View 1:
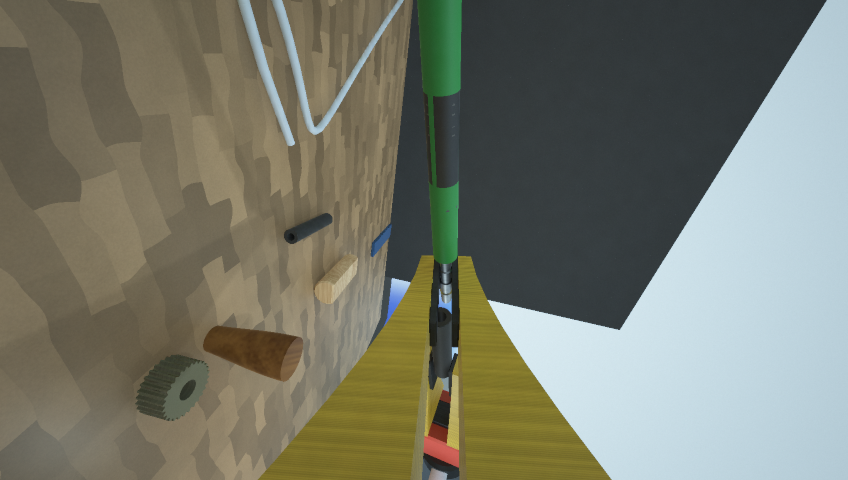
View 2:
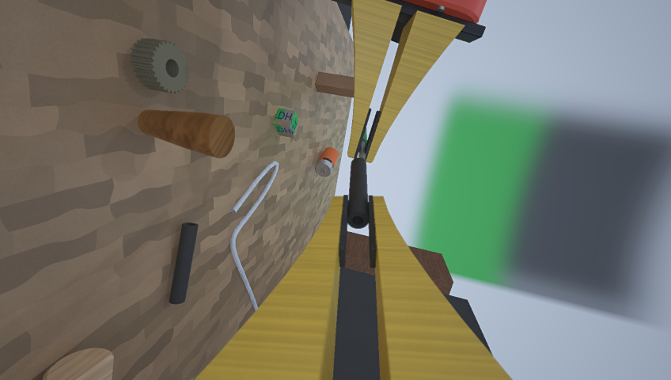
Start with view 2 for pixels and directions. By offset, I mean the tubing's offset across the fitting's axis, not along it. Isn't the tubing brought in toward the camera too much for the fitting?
Yes
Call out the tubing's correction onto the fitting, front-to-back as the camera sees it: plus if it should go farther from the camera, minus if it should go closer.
+2.1 mm
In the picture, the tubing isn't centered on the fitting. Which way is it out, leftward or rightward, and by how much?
Leftward, 2.1 mm
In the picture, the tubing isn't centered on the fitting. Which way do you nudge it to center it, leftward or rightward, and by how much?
Rightward, 2.1 mm
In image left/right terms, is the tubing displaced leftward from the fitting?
Yes
